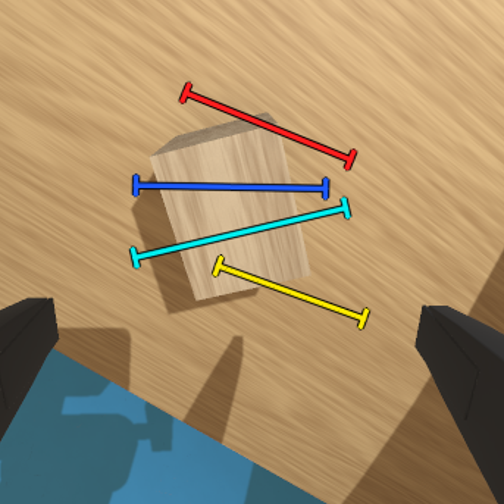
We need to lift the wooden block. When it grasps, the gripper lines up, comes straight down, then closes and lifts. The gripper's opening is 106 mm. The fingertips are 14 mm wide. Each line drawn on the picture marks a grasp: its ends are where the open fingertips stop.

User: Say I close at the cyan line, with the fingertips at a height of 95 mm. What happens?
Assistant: The fingers miss it, and close on air.
